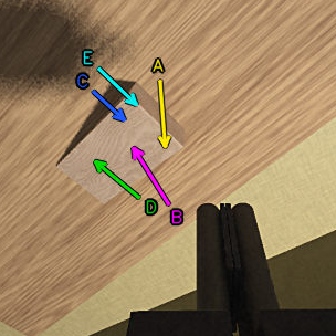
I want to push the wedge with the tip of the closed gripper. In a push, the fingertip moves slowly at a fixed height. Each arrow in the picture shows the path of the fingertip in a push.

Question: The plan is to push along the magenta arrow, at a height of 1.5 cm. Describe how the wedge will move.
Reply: It slides along with almost no turn.

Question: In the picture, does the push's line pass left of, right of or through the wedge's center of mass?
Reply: Through it

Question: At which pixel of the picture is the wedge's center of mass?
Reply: [128, 142]

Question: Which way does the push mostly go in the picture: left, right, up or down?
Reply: up
